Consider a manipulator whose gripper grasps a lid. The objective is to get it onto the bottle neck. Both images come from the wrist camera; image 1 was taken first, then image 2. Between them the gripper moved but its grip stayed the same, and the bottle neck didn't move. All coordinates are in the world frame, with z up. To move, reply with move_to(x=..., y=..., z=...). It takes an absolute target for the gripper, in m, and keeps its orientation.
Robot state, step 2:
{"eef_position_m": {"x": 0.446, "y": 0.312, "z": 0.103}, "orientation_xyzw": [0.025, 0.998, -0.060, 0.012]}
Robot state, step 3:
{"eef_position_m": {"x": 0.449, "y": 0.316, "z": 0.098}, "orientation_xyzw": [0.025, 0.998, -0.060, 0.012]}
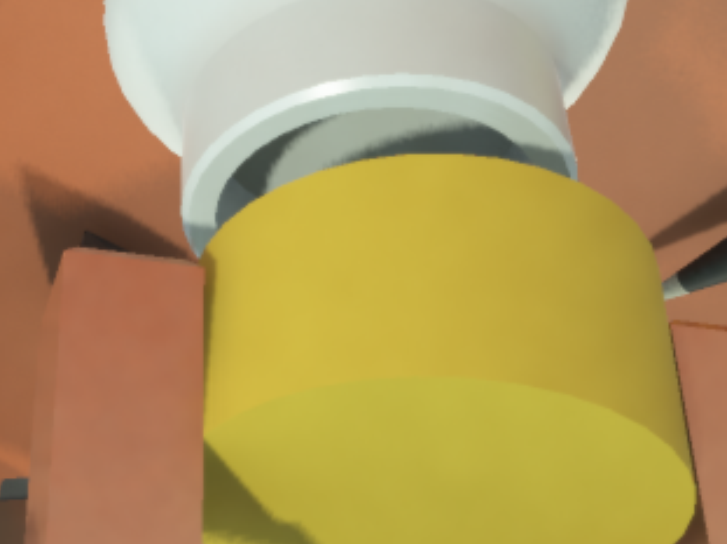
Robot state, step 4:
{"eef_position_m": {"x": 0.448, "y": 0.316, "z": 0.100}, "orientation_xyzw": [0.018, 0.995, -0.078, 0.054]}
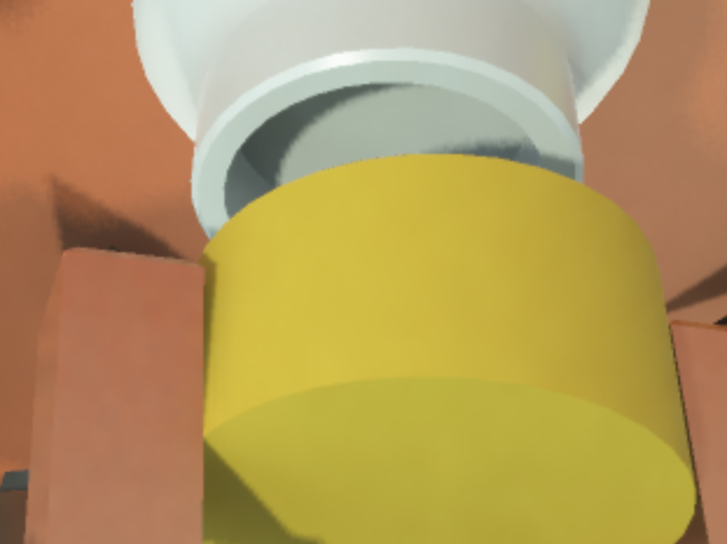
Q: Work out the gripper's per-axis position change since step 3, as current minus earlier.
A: {"x": -0.001, "y": 0.000, "z": 0.002}
